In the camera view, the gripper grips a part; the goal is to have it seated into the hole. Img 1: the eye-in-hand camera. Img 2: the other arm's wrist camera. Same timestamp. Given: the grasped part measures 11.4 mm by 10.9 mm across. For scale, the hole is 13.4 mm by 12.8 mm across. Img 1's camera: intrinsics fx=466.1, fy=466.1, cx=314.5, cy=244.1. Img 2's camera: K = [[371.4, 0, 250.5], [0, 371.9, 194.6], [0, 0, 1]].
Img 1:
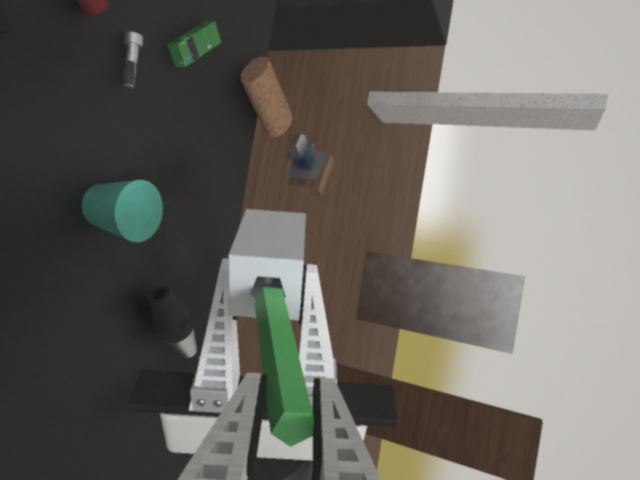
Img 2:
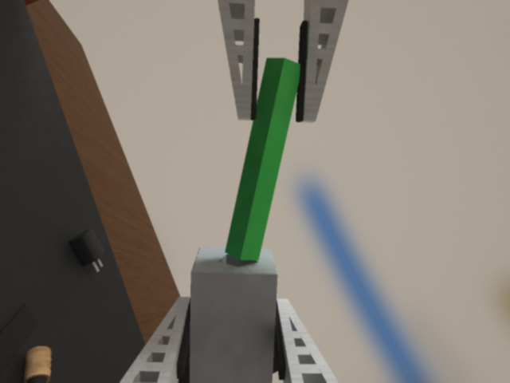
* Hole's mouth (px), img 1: x=267, y=290
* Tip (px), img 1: x=270, y=299
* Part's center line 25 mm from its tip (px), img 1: x=278, y=338
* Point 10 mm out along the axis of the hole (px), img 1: x=265, y=305
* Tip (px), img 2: x=242, y=255
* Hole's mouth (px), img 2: x=238, y=259
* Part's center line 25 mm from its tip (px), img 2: x=258, y=181
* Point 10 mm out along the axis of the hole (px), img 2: x=238, y=230
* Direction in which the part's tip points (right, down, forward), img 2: [-0.21, 0.97, 0.11]
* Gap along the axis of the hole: 2 mm
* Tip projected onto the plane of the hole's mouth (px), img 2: x=242, y=261
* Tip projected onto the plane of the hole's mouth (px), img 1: x=271, y=296
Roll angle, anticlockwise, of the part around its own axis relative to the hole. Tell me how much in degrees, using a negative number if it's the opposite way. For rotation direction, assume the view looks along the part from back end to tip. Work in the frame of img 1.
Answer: -7
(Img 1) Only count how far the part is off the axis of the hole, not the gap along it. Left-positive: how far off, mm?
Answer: -2 mm
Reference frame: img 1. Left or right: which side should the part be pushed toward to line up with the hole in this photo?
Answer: left
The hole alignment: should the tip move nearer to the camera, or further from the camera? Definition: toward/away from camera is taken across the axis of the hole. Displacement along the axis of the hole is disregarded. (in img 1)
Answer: Nearer
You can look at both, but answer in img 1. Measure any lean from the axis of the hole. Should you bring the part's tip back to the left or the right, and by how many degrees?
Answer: The right, 10°
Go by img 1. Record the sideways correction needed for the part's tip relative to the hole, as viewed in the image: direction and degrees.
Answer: Right, 10°
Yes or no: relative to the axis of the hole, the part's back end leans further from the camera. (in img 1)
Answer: No
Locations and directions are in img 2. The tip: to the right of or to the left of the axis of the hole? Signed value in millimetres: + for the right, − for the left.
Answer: 1
